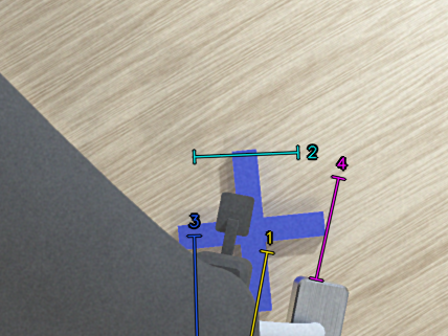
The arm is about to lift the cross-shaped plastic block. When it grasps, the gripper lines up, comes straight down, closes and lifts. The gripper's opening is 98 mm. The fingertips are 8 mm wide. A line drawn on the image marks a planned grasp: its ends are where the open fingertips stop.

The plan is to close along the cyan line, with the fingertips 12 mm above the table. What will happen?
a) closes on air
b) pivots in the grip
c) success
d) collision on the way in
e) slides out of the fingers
c
